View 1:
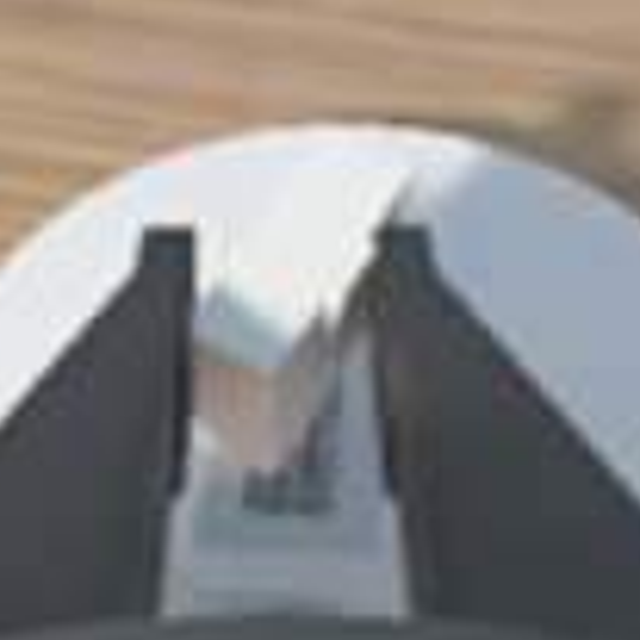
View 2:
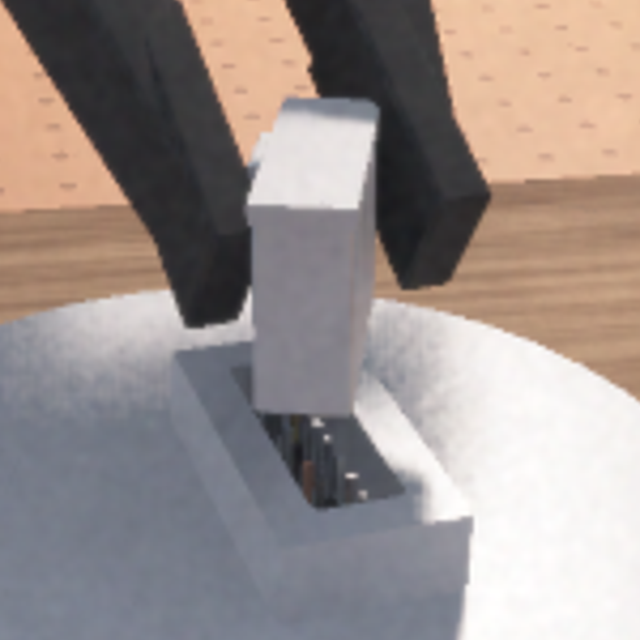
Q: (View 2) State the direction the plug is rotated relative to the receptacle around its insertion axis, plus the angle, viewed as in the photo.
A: clockwise, 25.8°
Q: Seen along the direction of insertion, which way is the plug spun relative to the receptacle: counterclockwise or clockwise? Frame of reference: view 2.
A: It's spun clockwise.
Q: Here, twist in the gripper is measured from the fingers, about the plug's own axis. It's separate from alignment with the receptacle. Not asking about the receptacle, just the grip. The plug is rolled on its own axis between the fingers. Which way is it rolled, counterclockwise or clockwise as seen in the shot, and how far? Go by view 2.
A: Clockwise, 29.6°
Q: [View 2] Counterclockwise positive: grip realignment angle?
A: +29.6°
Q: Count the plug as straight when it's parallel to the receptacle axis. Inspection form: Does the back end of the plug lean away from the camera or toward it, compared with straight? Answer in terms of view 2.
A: The back end leans 3.3° away from the camera.
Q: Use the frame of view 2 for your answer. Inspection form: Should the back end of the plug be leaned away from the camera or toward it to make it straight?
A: The back end should be leaned 3.3° toward the camera.
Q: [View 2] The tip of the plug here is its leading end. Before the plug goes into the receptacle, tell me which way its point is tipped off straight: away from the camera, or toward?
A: Toward
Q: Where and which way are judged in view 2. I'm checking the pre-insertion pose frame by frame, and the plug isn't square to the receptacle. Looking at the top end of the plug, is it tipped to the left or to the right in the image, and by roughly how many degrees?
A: To the left, about 2.2°
